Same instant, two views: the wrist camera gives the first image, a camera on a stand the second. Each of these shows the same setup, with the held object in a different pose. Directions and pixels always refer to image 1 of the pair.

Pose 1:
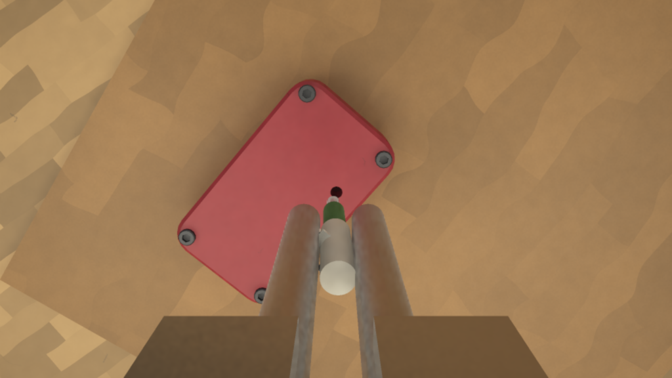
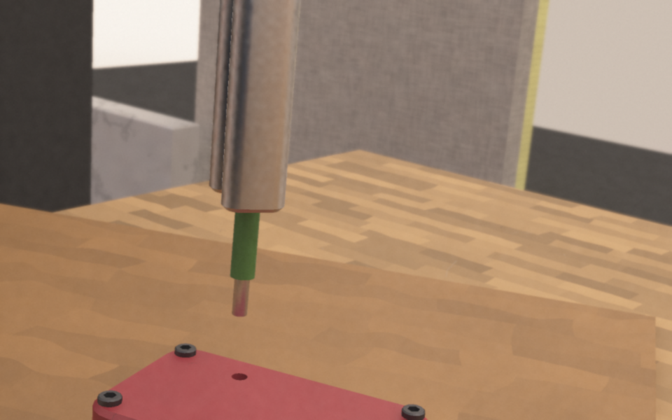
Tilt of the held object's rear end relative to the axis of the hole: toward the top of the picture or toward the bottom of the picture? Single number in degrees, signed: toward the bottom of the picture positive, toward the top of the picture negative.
2
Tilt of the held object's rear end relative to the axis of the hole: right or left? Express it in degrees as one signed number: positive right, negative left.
1
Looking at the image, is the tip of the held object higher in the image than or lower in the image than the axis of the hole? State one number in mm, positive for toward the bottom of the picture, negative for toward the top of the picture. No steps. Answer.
-1.3
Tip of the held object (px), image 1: (333, 201)
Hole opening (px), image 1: (336, 192)
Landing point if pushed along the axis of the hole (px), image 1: (333, 188)

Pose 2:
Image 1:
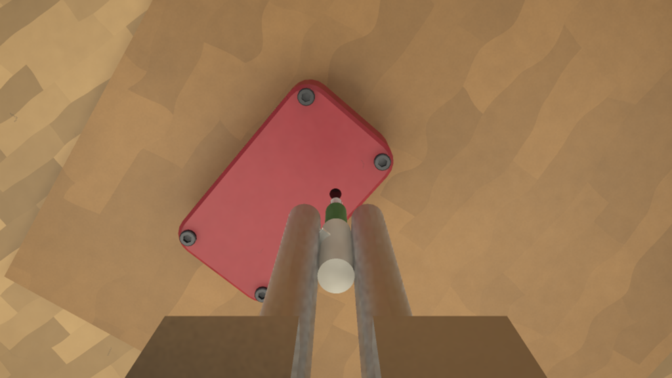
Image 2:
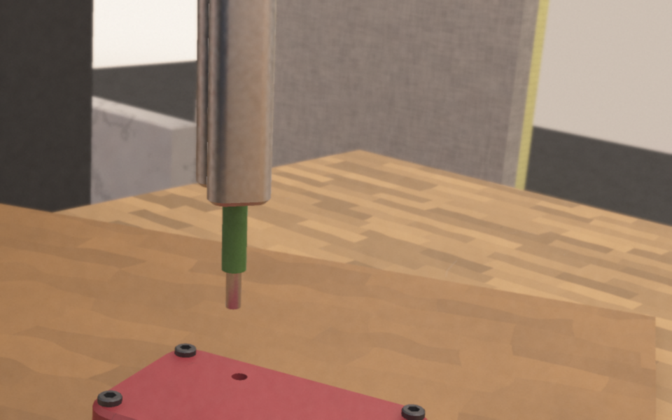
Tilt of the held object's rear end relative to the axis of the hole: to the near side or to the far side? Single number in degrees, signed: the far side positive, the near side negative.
-2
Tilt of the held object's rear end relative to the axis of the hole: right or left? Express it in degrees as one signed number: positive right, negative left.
0
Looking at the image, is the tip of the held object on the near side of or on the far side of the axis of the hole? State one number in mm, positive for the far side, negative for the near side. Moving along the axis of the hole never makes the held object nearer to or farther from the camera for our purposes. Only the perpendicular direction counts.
-2.8
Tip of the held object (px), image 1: (336, 203)
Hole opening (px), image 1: (335, 194)
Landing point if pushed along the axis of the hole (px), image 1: (336, 186)

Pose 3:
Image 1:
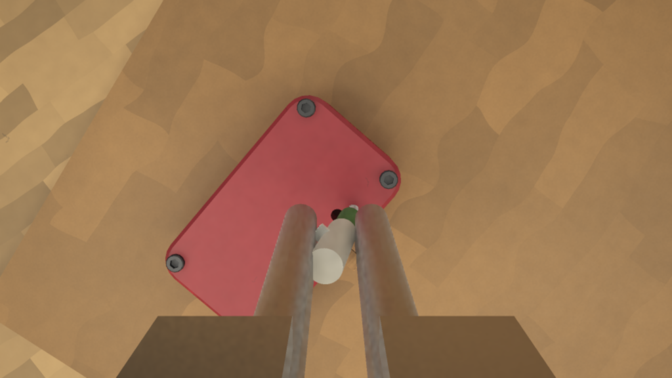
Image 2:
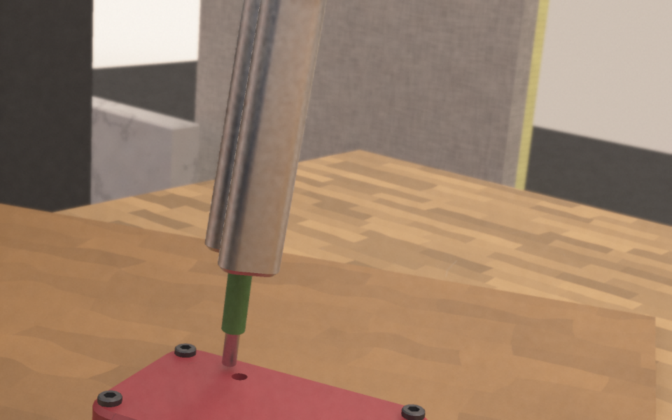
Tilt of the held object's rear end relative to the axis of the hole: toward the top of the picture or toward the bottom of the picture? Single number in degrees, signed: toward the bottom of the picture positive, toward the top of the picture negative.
2
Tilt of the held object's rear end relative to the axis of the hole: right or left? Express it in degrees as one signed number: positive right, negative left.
-5
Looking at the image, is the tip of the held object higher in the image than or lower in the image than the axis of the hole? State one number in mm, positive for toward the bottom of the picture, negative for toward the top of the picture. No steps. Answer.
-2.0
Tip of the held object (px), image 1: (353, 210)
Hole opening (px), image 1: (337, 215)
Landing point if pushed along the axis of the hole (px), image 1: (353, 209)
